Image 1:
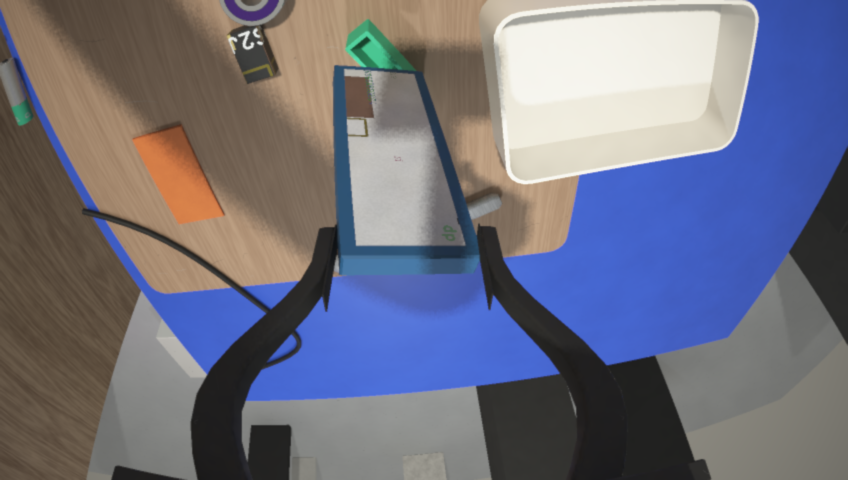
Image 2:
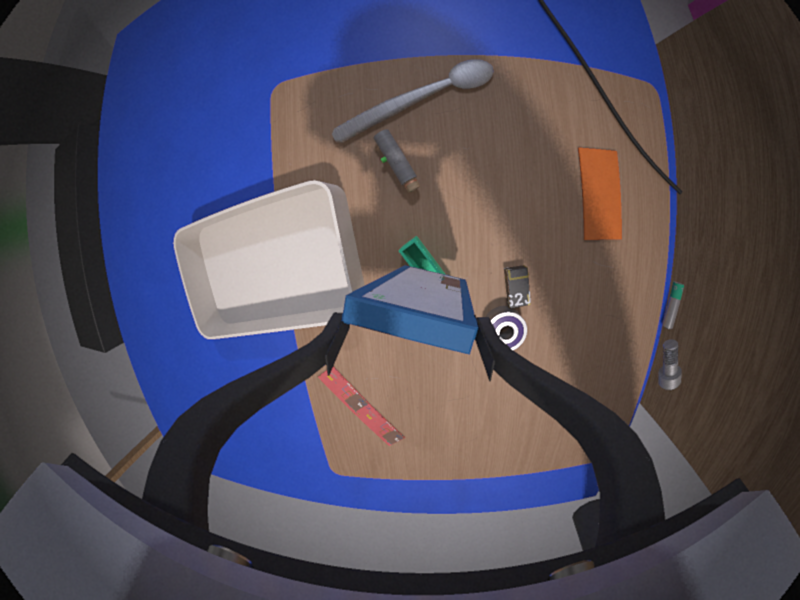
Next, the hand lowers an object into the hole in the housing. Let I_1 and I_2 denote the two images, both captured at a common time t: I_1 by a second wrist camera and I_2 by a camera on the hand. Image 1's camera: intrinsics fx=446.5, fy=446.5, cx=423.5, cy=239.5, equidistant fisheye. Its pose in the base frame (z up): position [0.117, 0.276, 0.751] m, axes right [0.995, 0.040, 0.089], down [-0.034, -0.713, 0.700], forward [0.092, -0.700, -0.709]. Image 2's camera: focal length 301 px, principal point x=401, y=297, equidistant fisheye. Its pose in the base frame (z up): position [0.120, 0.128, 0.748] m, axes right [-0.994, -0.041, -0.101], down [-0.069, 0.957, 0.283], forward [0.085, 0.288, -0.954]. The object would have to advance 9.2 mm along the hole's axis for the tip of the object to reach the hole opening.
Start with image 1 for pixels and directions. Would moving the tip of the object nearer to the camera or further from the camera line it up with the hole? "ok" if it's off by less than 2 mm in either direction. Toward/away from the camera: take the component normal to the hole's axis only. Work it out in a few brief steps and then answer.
Tip at x=377, y=75, hole at x=387, y=73
Gap along the axis ≈ 9.2 mm
Pushed straight in, it lands at x=377, y=68
Its miss has a component of 5.0 px nearer to the camera
Scale that way ≈ 1.62 px/mm
Offset = 5.0 / 1.62 = 3.1 mm
=> further
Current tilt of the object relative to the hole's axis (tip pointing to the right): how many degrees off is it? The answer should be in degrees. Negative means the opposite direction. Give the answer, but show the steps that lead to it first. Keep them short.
Tip at x=377, y=75
50 mm back along its center line: x=386, y=128
If it were straight, that would be at x=377, y=119
The difference has a component of 8.7 px to the right
At about 2.24 px/mm, that's 8.7 / 2.24 = 3.9 mm
Its back end leans asin(3.9 / 50) = 4° that way, so its tip points to the left
=> -4
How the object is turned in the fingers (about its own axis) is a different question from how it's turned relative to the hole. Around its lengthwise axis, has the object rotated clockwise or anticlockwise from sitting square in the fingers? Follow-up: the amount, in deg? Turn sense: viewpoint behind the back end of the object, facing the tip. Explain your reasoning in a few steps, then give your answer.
Across its tip, its midline runs from x=335, y=72 to x=418, y=78
Square in the fingers, that would run from x=335, y=79 to x=419, y=72
So it's rolled about 10° clockwise
=> clockwise, 10°
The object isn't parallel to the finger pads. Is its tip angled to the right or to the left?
left
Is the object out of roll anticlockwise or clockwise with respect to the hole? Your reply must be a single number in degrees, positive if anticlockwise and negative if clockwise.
42
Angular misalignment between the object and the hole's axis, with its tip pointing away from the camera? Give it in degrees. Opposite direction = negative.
-6
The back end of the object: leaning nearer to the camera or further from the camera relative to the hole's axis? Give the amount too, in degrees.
further, 6°
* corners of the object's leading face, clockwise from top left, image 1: x=335, y=65, x=420, y=72, x=417, y=85, x=334, y=79
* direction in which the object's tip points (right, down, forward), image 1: [-0.16, -0.76, 0.63]
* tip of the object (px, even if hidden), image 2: x=434, y=278
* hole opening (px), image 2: x=427, y=271
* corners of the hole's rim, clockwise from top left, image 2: x=402, y=251, x=414, y=242, x=451, y=292, x=439, y=300
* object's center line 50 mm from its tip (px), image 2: x=427, y=289
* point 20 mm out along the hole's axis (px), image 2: x=426, y=277
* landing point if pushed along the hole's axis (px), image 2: x=434, y=276
